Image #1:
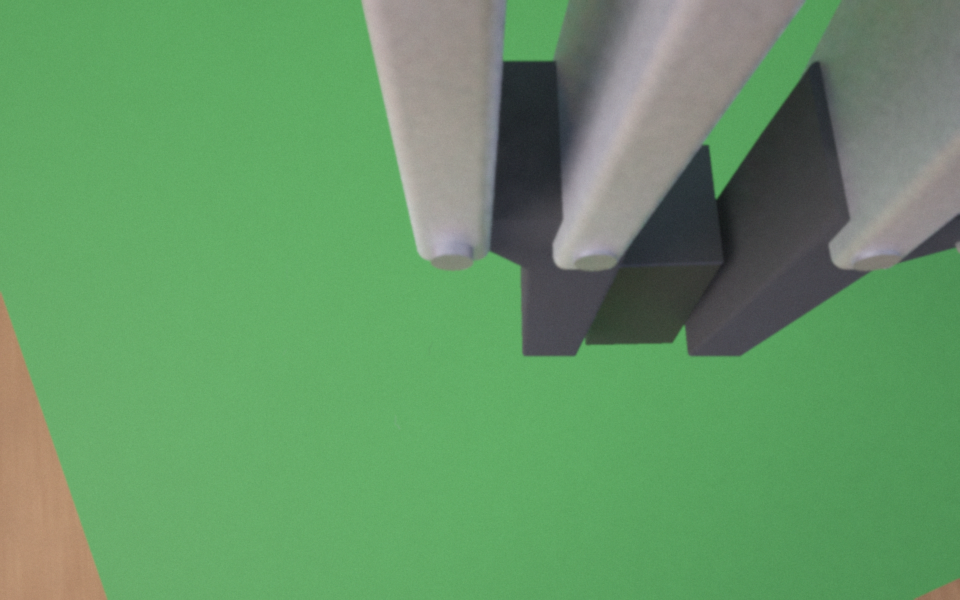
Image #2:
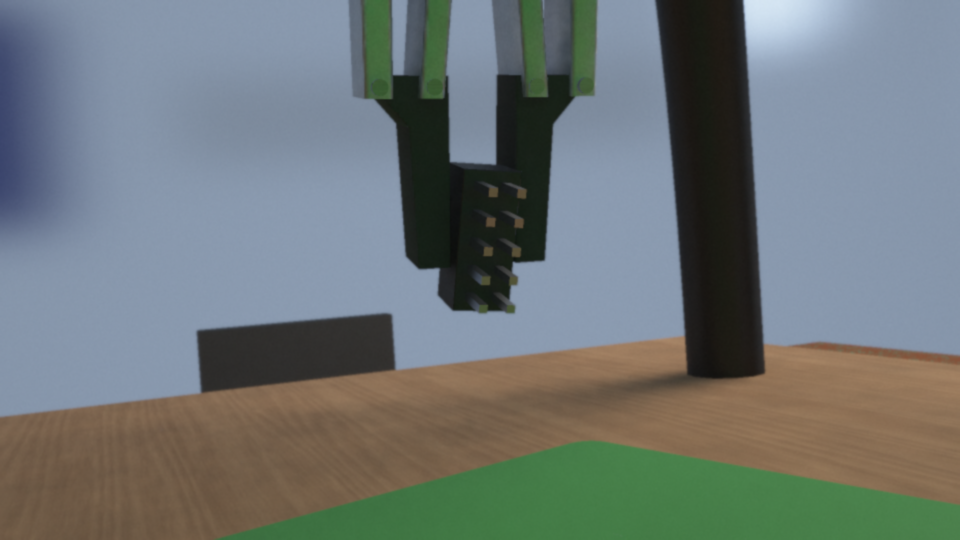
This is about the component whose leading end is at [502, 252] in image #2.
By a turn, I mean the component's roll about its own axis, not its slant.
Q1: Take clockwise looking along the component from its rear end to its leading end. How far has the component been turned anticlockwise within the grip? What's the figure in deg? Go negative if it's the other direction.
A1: 5
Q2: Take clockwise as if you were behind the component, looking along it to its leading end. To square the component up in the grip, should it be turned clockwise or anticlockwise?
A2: Clockwise
